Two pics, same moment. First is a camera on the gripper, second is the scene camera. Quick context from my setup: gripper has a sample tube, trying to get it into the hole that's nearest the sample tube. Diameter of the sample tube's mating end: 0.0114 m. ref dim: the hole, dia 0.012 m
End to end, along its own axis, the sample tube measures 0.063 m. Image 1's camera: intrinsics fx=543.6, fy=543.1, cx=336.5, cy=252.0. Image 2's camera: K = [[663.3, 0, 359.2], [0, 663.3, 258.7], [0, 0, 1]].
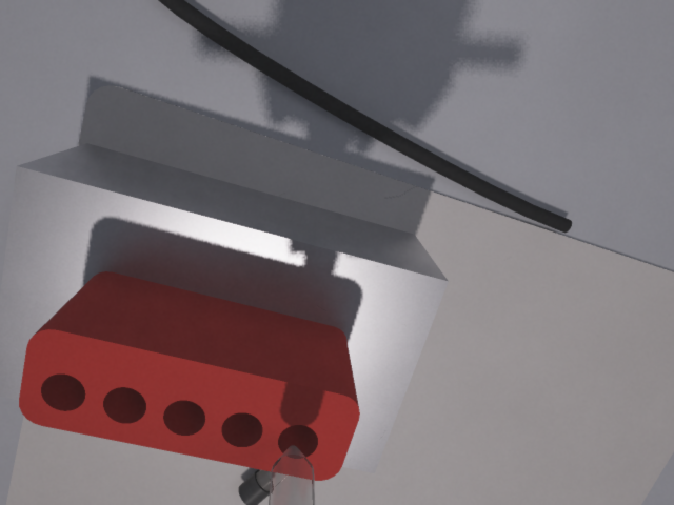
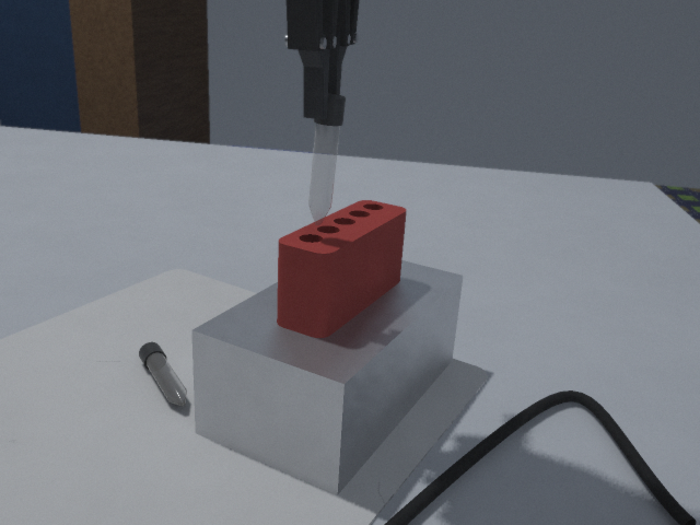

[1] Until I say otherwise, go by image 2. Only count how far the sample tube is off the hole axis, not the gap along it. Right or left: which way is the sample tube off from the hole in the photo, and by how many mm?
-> Right, 3 mm
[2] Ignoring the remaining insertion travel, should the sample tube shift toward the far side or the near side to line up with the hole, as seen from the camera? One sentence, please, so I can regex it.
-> It should shift toward the near side.
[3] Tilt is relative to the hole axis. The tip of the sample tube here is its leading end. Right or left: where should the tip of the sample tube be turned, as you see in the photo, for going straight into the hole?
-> right
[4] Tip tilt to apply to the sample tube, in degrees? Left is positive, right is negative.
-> -3.3°
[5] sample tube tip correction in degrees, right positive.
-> 3.3
